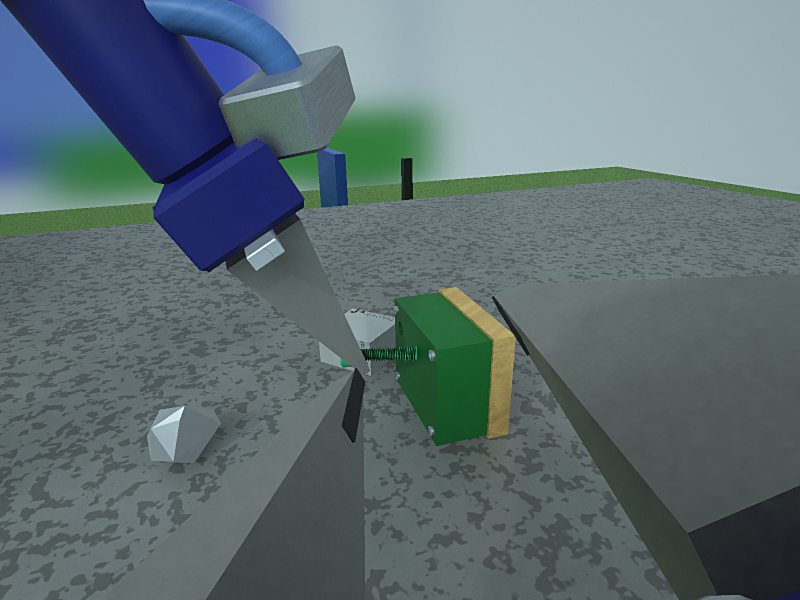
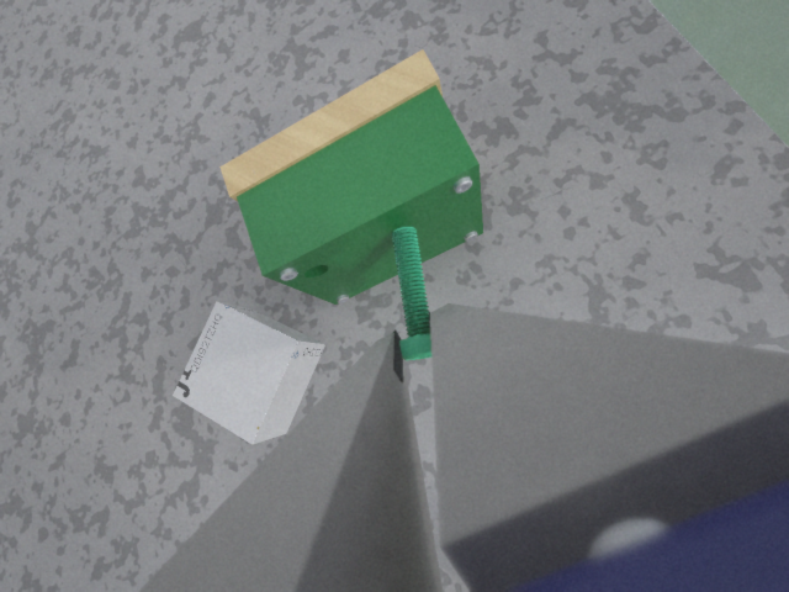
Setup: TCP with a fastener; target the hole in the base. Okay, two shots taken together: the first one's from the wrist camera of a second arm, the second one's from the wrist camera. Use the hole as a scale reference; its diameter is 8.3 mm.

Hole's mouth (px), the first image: (400, 328)
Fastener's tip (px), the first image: (416, 353)
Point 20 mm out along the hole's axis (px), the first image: (366, 333)
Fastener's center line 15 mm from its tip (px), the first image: (387, 354)
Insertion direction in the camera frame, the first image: [0.95, -0.13, 0.27]
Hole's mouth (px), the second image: (316, 271)
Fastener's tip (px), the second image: (403, 231)
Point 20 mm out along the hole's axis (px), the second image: (337, 327)
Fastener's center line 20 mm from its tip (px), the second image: (413, 293)
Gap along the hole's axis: 0.11 cm
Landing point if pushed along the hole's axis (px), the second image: (402, 228)
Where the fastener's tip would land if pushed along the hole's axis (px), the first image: (418, 353)
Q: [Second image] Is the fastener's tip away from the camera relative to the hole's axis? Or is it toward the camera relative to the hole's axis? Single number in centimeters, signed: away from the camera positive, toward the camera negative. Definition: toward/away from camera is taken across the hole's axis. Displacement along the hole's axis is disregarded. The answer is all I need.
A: -0.57
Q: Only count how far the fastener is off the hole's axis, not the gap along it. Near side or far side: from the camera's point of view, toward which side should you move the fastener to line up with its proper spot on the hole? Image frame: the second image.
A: Far side
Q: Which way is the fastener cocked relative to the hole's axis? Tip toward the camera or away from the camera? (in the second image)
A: Toward
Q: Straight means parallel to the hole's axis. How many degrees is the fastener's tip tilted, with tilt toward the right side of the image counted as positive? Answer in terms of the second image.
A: 14.3°
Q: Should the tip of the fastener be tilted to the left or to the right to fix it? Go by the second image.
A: The tip should be tilted to the left.
